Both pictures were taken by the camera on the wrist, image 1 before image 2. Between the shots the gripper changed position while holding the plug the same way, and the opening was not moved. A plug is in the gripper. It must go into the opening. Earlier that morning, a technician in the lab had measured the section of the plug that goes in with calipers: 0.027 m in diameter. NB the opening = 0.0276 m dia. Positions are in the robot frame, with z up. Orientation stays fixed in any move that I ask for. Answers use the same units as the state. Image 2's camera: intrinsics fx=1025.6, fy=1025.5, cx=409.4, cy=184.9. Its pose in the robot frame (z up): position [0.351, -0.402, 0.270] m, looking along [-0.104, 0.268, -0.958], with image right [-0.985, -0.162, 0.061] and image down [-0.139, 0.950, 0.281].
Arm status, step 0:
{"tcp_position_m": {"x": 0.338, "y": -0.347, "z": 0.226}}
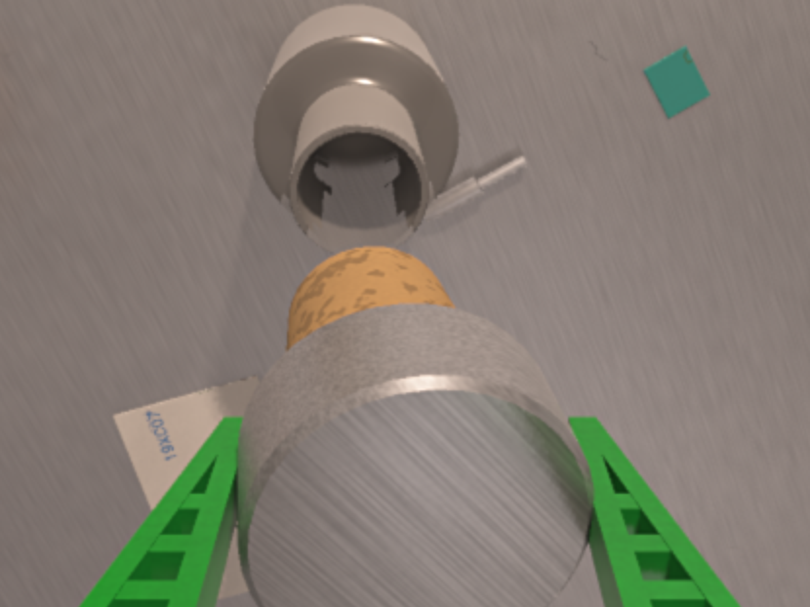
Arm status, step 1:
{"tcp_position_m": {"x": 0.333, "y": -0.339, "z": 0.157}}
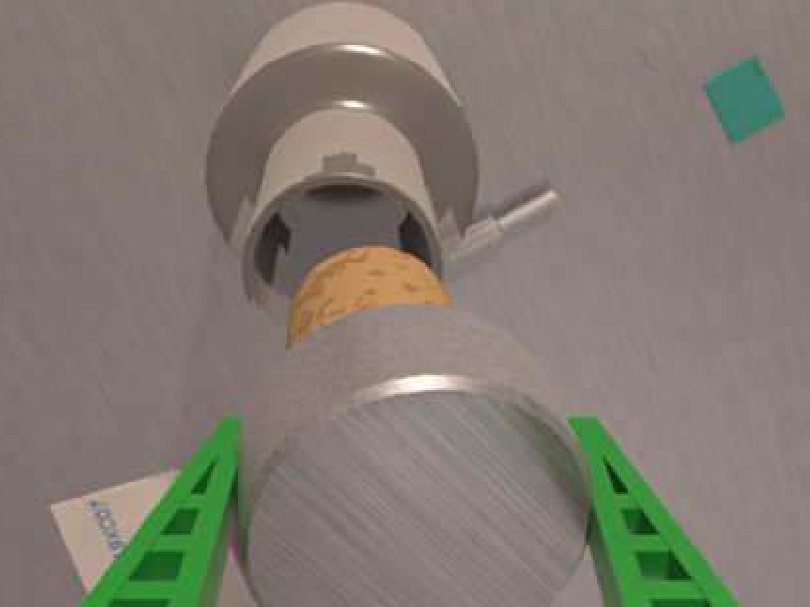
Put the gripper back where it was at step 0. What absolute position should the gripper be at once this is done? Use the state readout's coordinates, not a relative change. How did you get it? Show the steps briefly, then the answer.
Now at {"x": 0.333, "y": -0.339, "z": 0.157}
Move by {"x": 0.005, "y": -0.008, "z": 0.069}
x: 0.333 + 0.005 = 0.338
y: -0.339 - 0.008 = -0.347
z: 0.157 + 0.069 = 0.226
So: {"x": 0.338, "y": -0.347, "z": 0.226}

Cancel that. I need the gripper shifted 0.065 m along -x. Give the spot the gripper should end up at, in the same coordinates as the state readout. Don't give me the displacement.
{"x": 0.268, "y": -0.339, "z": 0.157}

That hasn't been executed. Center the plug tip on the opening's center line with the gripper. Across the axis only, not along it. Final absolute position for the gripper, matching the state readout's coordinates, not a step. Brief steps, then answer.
Now at {"x": 0.333, "y": -0.339, "z": 0.157}
Move by {"x": 0.004, "y": -0.003, "z": 0.000}
x: 0.333 + 0.004 = 0.337
y: -0.339 - 0.003 = -0.342
z: 0.157 + 0.000 = 0.157
So: {"x": 0.337, "y": -0.342, "z": 0.157}
